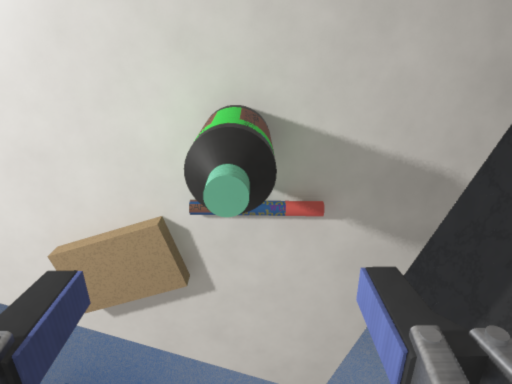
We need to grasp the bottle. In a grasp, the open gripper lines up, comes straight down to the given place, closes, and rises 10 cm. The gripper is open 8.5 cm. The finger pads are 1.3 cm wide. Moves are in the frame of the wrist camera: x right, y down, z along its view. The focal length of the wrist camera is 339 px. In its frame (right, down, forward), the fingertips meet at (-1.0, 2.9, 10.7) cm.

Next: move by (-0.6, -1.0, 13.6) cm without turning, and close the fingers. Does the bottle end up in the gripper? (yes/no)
no

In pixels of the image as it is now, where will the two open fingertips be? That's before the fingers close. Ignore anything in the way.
(173, 220) and (292, 218)

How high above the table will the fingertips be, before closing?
11.6 cm
